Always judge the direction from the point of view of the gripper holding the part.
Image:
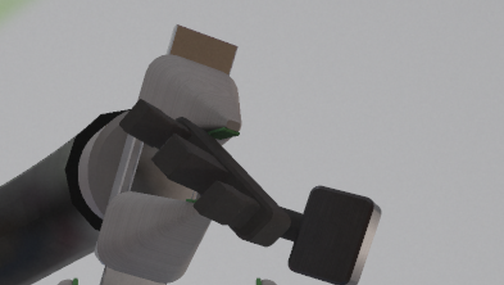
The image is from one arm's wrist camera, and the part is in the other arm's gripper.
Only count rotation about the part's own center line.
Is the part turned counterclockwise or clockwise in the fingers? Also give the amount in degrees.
29.1° counterclockwise
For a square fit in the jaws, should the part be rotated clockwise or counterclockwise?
clockwise
